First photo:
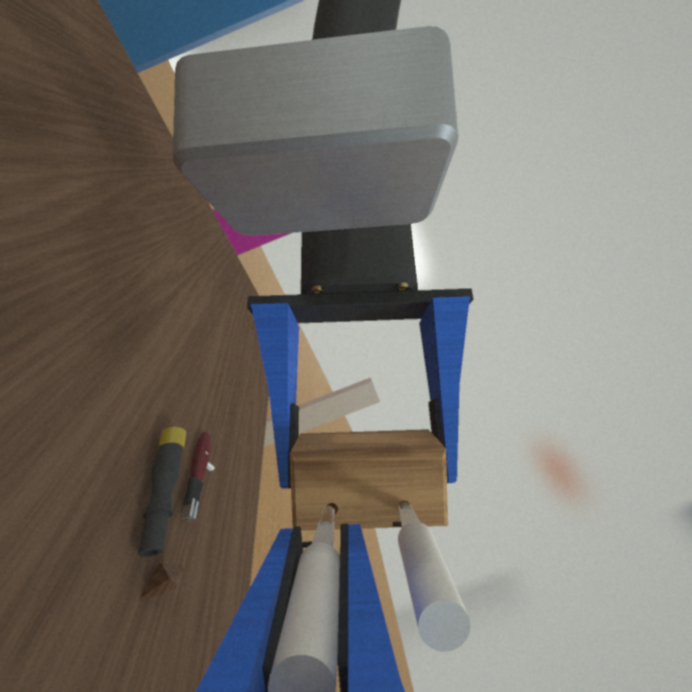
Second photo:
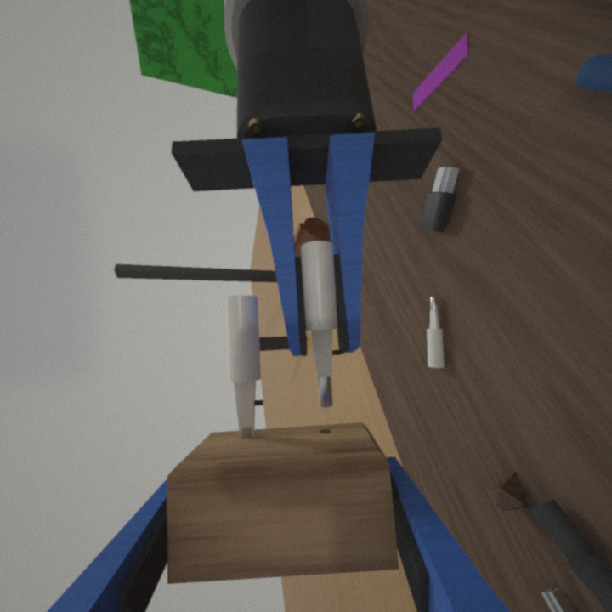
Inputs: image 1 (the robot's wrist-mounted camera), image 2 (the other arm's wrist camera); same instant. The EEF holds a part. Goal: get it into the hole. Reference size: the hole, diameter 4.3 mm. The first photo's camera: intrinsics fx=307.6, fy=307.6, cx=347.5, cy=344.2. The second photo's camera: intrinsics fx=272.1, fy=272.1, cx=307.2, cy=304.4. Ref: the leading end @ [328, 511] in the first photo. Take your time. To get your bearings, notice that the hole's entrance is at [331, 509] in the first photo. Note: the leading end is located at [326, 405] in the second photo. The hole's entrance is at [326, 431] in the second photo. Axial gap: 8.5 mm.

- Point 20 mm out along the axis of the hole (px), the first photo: [327, 549]
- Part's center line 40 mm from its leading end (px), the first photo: [310, 632]
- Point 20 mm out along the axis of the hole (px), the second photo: [321, 365]
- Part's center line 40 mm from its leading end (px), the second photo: [318, 273]
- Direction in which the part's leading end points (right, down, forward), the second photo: [0.06, 0.99, -0.11]
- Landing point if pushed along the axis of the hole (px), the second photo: [328, 435]
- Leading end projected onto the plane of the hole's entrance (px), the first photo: [330, 497]

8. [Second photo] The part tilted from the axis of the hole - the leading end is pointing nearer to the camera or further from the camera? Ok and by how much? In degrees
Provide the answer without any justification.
Further, 1 degree

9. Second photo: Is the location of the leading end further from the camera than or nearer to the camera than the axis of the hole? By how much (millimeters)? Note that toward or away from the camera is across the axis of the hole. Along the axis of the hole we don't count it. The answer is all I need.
Nearer, 3.8 mm

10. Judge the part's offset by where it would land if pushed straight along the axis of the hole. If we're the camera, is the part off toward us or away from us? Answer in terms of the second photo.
toward us

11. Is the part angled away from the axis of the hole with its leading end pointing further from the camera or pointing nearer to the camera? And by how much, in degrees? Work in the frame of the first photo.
Further, 1 degree

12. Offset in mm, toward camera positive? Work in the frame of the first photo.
3.7 mm
